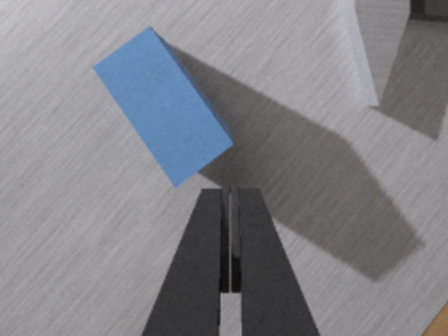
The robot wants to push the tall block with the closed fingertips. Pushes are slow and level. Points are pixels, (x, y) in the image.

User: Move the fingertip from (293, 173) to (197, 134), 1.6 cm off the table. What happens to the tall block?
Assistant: It slides, and turns clockwise by about 10° (seen from above).
